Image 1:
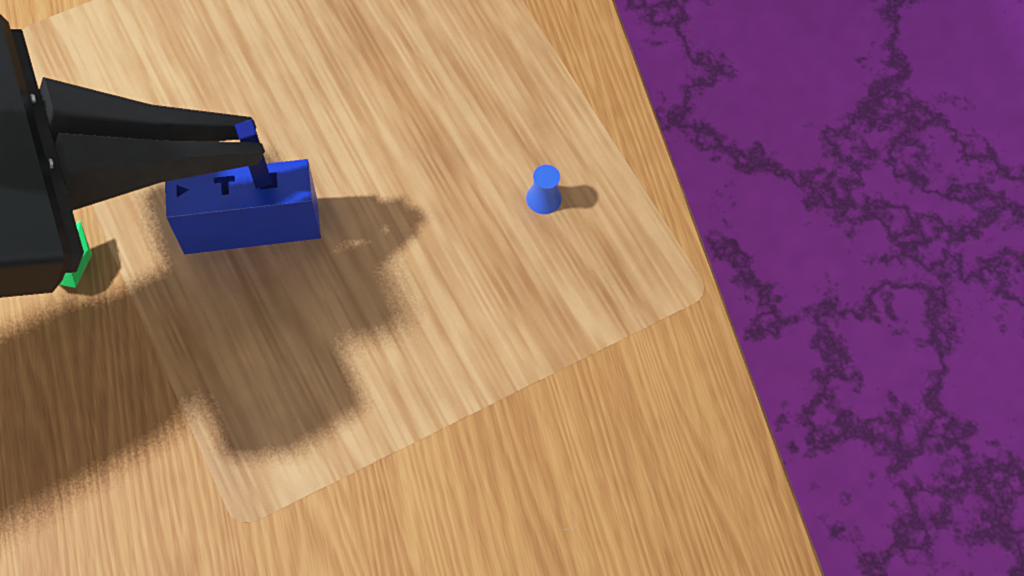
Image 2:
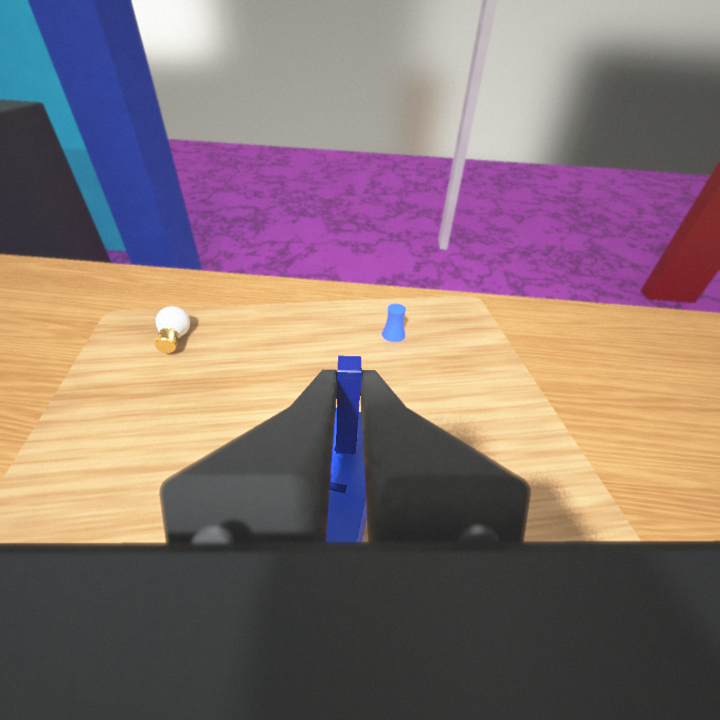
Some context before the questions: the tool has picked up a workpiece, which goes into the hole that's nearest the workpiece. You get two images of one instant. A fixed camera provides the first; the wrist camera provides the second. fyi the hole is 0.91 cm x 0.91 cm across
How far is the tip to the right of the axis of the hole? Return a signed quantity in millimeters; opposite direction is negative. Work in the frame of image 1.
-3

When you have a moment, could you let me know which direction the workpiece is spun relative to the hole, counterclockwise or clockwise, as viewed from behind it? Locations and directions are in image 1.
Counterclockwise
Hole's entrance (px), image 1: (268, 180)
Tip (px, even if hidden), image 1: (261, 179)
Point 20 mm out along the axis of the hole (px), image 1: (262, 161)
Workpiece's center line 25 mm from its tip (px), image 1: (254, 155)
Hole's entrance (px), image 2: (345, 444)
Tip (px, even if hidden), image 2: (345, 445)
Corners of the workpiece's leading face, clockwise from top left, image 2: (337, 438), (354, 438), (354, 453), (336, 453)
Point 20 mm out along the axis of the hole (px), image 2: (346, 416)
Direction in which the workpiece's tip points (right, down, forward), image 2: [-0.05, 0.74, 0.67]
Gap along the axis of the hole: 3 mm
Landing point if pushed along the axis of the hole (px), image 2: (345, 449)
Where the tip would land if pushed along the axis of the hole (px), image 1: (262, 182)
